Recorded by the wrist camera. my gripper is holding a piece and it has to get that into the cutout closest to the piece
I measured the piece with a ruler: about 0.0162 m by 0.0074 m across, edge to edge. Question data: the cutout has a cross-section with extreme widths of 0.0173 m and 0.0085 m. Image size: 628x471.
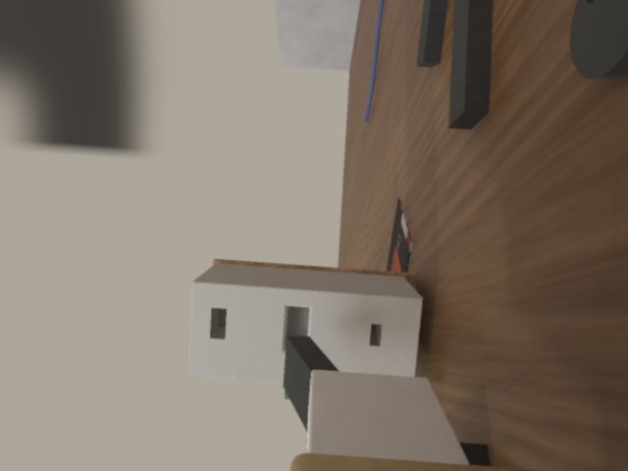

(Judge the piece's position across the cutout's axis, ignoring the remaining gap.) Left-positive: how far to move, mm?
1.1 mm

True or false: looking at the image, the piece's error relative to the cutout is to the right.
True

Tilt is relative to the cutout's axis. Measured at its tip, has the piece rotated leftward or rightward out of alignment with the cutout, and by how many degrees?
Leftward, 17°

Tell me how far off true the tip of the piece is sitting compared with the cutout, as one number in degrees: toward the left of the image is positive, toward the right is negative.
17°
